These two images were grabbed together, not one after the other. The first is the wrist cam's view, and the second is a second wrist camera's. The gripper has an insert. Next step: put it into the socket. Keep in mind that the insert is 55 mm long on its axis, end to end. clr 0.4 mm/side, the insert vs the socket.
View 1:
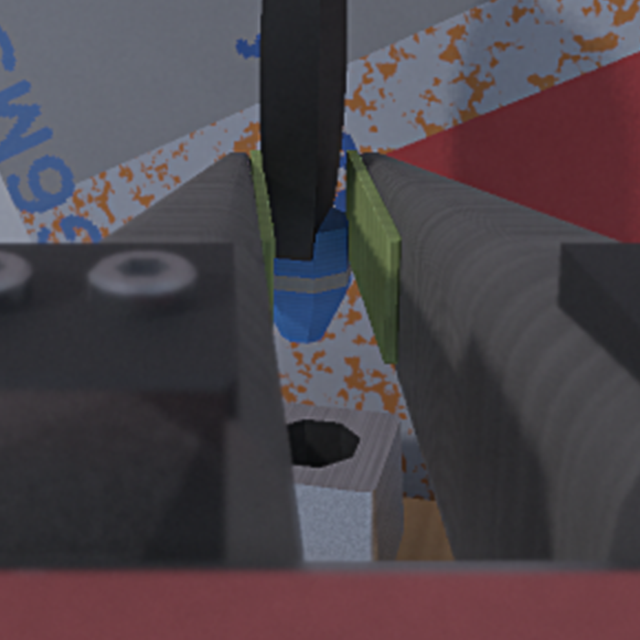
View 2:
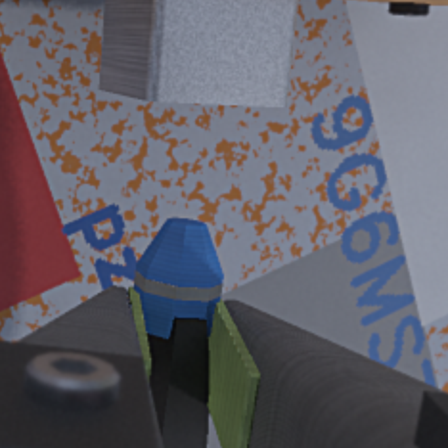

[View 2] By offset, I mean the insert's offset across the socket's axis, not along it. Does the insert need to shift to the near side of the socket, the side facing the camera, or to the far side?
far
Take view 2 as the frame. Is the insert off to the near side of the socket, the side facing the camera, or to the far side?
near
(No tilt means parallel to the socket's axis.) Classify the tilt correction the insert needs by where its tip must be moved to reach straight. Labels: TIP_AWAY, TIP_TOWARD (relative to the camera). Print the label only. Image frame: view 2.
TIP_TOWARD
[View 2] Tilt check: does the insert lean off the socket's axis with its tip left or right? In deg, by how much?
right, 3 deg
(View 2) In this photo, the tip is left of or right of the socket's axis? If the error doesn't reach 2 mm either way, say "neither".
neither
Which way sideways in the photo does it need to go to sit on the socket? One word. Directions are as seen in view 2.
left
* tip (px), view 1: (302, 334)
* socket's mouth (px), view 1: (311, 442)
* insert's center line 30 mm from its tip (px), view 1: (305, 91)
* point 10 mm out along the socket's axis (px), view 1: (308, 367)
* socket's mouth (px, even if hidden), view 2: (189, 98)
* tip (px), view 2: (186, 221)
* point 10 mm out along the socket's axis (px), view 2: (182, 171)
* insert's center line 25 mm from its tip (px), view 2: (161, 398)
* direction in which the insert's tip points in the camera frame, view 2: [0.12, -0.98, -0.17]
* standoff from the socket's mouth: 0.016 m
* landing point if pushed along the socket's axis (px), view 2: (197, 100)
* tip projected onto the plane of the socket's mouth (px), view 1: (308, 458)
